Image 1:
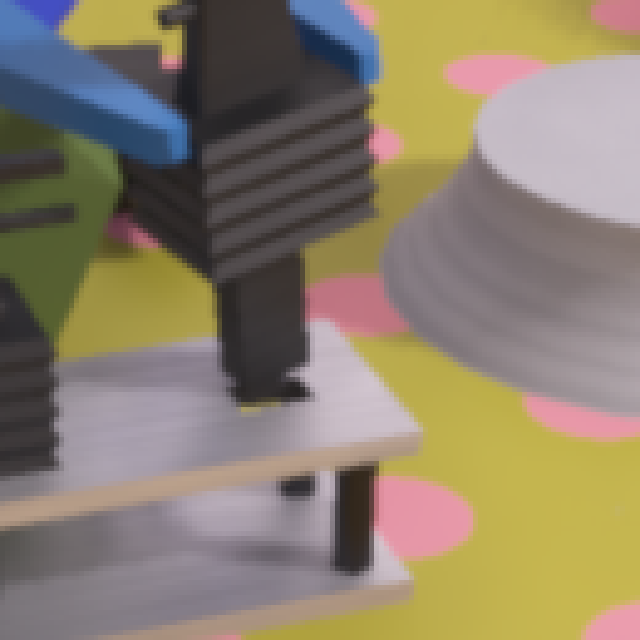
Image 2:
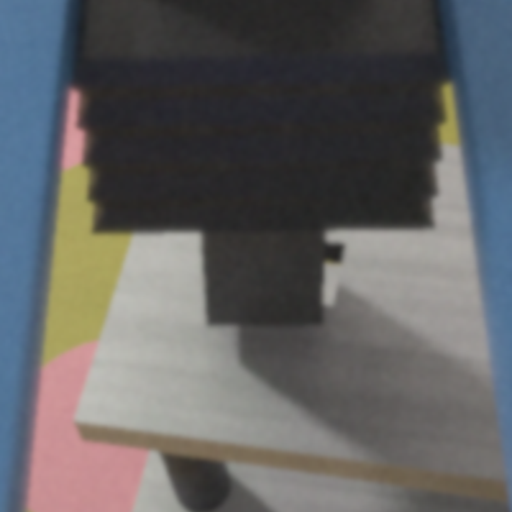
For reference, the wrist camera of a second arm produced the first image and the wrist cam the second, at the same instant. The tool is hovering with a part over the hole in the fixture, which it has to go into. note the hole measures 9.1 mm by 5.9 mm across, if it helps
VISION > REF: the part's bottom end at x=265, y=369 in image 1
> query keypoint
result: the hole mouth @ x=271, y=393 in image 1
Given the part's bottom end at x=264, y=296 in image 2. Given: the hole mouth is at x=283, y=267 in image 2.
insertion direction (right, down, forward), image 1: [0.01, 0.81, 0.59]
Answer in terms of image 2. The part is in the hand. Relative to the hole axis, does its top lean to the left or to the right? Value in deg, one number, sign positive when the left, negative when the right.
-7
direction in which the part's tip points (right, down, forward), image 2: [0.03, 0.72, 0.69]
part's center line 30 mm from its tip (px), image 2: x=259, y=20
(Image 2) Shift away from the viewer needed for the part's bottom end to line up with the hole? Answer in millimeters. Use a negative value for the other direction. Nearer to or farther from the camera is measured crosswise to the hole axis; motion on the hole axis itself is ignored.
+3.1
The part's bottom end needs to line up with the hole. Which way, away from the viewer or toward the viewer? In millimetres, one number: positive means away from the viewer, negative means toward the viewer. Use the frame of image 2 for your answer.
+3.1
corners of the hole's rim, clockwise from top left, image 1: x=225, y=387, x=298, y=375, x=317, y=398, x=242, y=411
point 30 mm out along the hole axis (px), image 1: x=276, y=144
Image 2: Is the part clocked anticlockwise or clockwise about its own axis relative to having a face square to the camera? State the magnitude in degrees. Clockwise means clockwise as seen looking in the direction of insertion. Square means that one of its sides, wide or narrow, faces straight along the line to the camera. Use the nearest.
0°
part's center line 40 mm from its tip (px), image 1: x=239, y=46
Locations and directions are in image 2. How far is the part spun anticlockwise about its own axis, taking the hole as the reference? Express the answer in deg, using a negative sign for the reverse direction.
+13
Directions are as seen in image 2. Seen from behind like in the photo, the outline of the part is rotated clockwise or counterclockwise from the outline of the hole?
counterclockwise
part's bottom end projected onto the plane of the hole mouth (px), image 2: x=266, y=305
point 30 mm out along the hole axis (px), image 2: x=226, y=6
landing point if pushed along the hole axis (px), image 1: x=265, y=378
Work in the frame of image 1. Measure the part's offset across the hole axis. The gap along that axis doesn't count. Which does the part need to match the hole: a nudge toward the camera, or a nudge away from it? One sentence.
It needs a nudge toward the camera.
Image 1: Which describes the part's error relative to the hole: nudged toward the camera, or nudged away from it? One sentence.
It's nudged away from the camera.
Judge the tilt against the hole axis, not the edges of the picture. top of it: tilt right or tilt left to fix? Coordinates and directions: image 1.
right
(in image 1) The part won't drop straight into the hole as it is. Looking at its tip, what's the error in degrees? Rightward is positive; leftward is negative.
+5°
